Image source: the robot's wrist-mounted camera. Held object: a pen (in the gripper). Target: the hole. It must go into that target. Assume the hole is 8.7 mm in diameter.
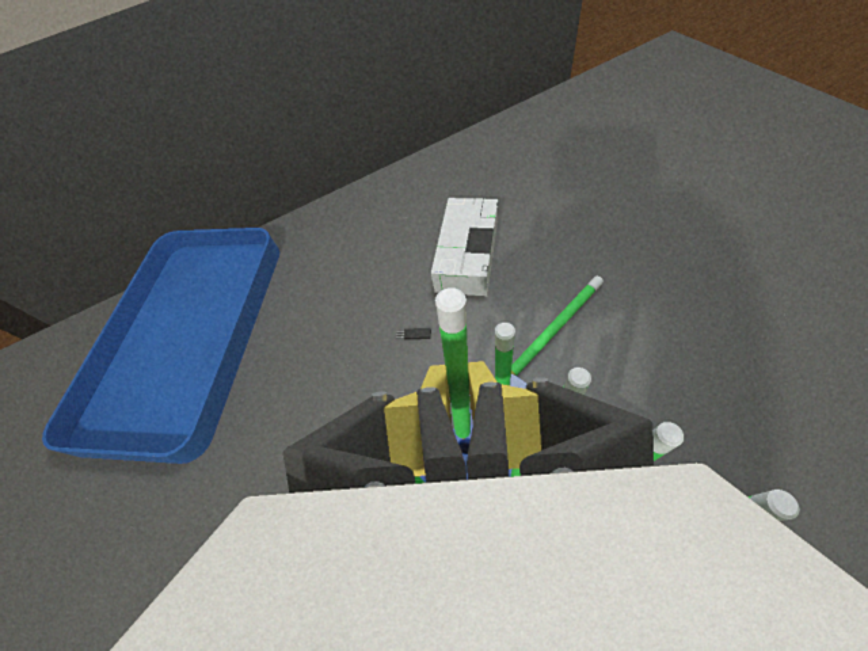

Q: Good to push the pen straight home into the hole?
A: Not yet. Swing the pen's top 2.3° to the left, pivoting on its bottom. Move the pen 0.1 cm to the right and 0.1 cm toward the bottom of the picture. Then push it straight in.
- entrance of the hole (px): [465, 446]
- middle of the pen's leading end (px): [463, 438]
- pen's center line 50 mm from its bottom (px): [460, 404]
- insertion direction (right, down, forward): [0.13, 0.51, 0.85]
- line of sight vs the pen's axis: 16.9°
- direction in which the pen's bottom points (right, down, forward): [0.09, 0.54, 0.83]
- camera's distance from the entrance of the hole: 23.3 cm

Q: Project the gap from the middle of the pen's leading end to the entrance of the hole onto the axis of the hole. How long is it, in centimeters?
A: Hard to tell when looking along the axis: probably 0 to 2.2 cm. A side view would help.
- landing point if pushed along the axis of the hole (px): [464, 443]
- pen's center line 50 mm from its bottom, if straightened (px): [456, 408]
